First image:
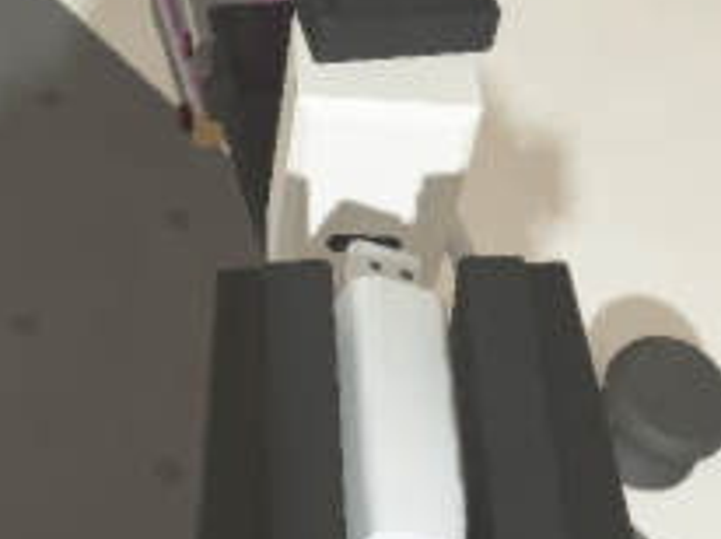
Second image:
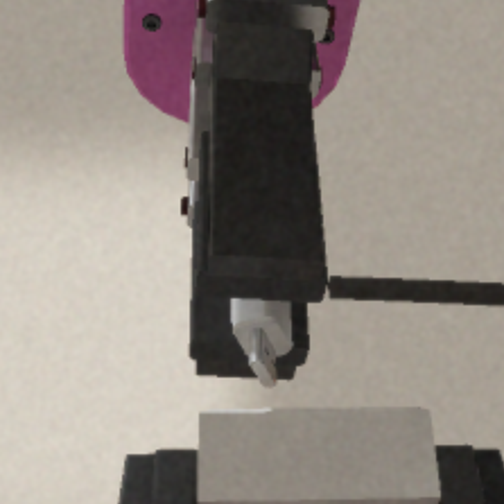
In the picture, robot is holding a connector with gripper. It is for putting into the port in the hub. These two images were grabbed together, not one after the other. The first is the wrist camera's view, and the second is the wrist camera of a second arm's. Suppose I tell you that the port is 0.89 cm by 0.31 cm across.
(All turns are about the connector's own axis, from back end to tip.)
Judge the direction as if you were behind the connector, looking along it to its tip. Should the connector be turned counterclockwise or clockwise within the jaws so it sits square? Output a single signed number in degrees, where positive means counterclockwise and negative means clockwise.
25.4
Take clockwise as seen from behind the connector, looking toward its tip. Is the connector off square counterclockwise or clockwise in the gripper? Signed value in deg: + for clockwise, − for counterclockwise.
25.4
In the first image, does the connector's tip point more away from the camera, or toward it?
away
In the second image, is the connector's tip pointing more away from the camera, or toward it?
toward
